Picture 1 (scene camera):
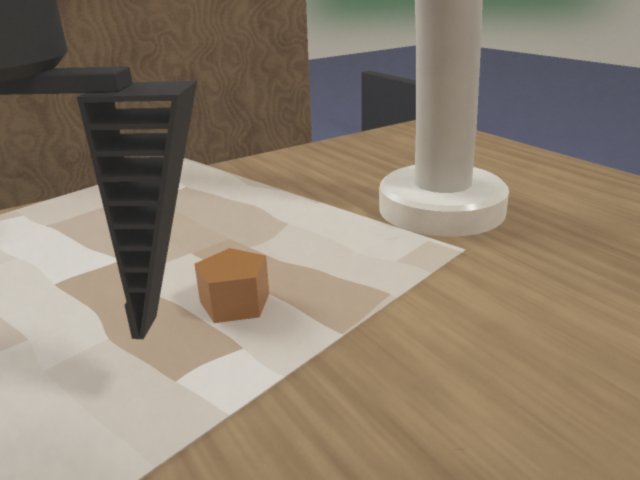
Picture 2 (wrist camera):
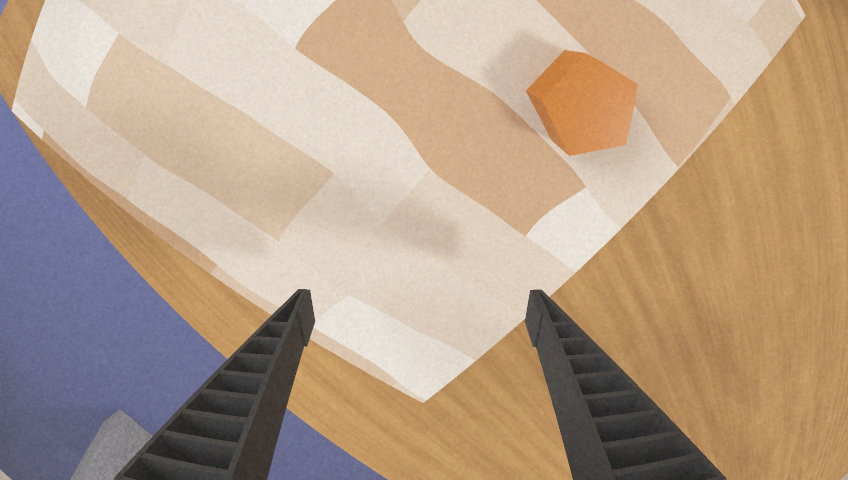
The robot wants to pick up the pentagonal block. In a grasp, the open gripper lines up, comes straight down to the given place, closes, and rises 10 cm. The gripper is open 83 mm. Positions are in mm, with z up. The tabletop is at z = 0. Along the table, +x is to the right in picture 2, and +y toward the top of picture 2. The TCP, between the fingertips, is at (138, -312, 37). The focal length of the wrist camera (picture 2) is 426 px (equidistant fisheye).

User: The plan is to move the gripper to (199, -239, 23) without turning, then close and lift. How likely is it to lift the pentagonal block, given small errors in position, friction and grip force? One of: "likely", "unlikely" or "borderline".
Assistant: borderline
